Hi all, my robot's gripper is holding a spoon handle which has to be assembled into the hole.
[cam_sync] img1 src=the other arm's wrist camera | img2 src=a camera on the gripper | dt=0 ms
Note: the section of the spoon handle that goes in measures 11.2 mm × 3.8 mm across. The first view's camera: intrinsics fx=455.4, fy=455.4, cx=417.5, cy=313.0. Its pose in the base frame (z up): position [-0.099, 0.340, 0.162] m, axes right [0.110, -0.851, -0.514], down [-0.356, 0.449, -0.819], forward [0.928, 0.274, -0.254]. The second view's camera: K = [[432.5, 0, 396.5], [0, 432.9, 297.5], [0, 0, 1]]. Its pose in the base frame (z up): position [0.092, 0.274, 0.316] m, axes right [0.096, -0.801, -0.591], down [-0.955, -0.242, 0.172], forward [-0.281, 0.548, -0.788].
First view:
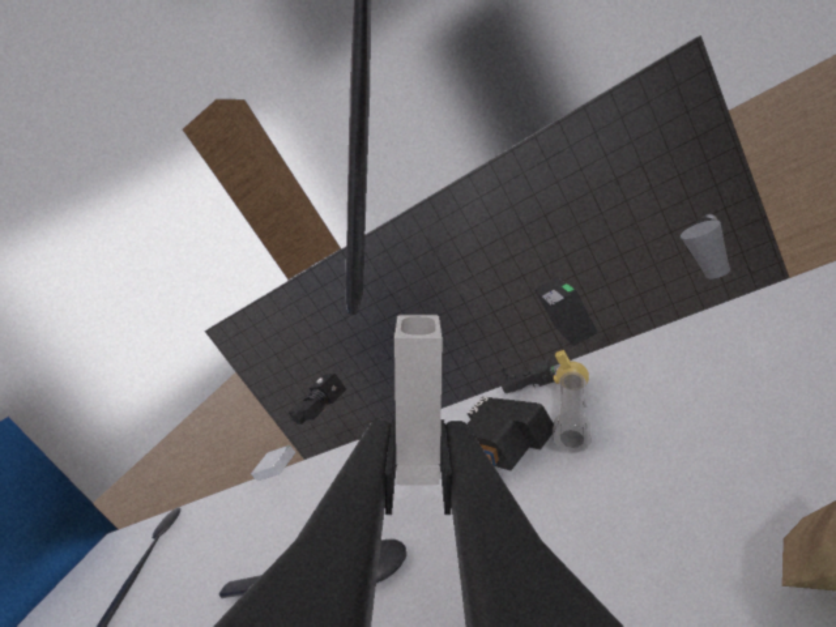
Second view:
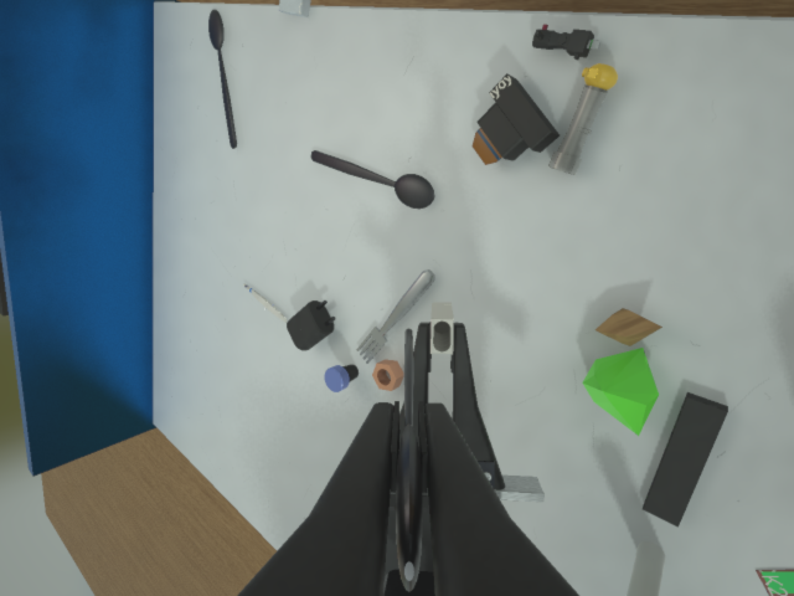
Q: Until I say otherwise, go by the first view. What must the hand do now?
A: Swing the spoon handle's back end 4° left, pivoting on its leading end. Shift the spoon handle 1.7 cm right. Then guide it straight in.
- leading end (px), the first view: (353, 311)
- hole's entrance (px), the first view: (418, 325)
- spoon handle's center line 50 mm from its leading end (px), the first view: (359, 106)
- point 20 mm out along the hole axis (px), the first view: (418, 249)
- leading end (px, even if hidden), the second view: (408, 337)
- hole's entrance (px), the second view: (442, 336)
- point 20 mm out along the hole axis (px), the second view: (442, 348)
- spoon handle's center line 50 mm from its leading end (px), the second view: (408, 371)
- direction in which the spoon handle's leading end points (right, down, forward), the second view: [0.03, -0.19, 0.98]
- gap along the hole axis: 0.4 cm
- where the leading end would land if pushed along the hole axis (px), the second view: (409, 335)
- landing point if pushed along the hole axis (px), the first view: (354, 324)
